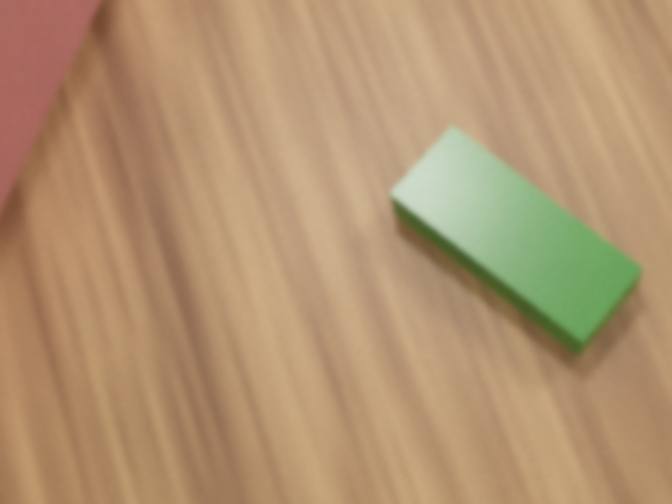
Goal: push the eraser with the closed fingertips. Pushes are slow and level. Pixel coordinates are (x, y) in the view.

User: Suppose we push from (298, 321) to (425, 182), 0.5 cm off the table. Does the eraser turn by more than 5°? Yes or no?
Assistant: Yes
